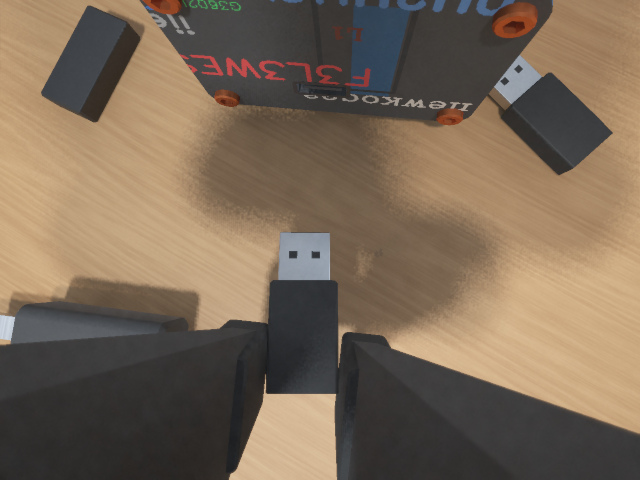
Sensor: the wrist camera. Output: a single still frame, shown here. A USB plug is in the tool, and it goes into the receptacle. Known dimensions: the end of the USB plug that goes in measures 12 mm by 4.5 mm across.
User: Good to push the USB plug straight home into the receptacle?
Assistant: No. Tilt the USB plug's rear end 5.3 deg left and 13.5 deg farther from the camera, pivoting on its tip. Roll it 2.7 deg counterclockwise, as seen from its rear end. Then slide it straight in.

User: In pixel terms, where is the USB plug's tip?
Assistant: (305, 234)

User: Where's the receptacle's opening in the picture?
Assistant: (321, 89)

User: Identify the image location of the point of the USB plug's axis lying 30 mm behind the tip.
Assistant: (303, 364)

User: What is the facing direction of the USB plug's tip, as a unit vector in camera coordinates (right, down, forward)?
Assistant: [0.00, -0.95, 0.31]

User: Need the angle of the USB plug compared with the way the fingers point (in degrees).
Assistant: 71.5 deg

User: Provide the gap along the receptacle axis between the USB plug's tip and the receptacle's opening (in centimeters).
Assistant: 3.7 cm

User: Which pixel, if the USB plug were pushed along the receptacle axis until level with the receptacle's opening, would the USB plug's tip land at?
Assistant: (321, 89)

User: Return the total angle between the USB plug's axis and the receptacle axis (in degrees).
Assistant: 14.5 deg
